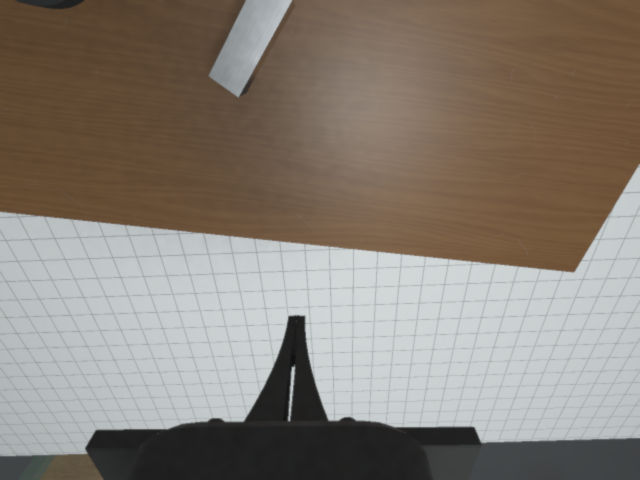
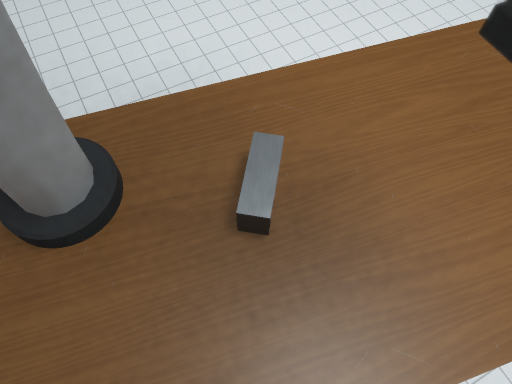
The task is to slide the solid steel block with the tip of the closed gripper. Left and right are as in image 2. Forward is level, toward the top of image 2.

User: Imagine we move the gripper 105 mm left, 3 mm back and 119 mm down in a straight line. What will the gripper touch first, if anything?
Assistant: Nothing
